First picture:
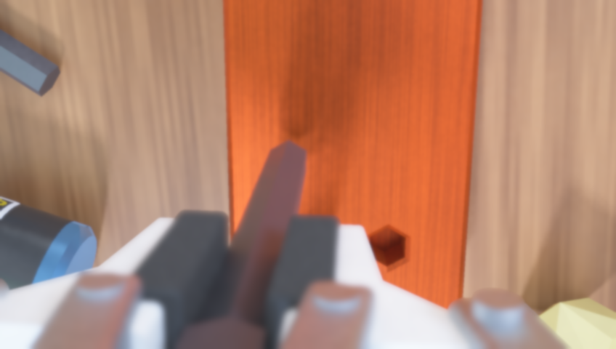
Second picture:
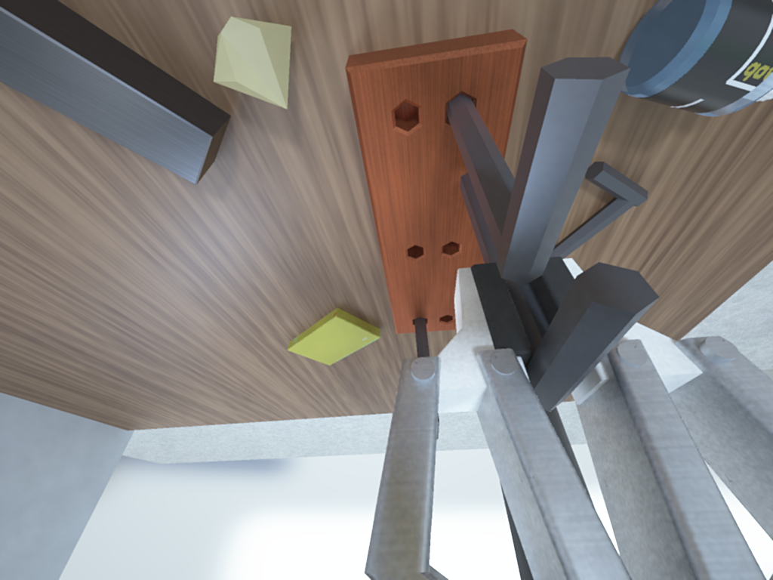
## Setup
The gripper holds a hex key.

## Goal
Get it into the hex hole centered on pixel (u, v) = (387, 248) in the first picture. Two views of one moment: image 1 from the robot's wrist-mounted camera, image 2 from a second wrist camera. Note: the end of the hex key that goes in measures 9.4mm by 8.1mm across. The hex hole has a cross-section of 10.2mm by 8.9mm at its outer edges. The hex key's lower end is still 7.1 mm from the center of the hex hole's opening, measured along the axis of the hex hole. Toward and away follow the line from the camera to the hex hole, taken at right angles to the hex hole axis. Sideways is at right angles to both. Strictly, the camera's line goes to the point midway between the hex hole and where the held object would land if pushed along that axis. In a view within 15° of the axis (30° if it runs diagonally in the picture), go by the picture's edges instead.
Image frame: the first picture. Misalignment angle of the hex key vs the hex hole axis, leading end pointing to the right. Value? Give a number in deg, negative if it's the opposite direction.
0.0
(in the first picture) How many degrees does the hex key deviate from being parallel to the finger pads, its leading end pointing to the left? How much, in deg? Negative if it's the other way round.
1.2
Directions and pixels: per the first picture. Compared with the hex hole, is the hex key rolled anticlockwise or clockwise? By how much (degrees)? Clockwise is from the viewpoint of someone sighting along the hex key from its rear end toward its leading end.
Clockwise, 0.9°
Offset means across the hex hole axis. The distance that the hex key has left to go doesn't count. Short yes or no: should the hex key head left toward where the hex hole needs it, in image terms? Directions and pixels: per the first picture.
No
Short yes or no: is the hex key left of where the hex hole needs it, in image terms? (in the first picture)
Yes
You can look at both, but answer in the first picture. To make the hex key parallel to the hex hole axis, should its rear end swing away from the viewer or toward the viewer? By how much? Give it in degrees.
Toward, 2.0°
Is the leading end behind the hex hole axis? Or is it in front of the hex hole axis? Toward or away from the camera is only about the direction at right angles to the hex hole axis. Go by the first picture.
In front
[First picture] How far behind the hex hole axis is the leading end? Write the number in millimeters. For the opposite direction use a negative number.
-23.7
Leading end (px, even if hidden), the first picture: (288, 159)
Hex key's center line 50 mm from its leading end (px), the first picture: (262, 246)
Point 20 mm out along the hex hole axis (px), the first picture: (394, 282)
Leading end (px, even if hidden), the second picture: (469, 180)
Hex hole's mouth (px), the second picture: (407, 118)
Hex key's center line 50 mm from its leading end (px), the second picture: (503, 266)
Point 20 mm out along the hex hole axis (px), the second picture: (410, 142)
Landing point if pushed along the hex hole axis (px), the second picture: (466, 171)
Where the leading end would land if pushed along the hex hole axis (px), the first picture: (290, 152)
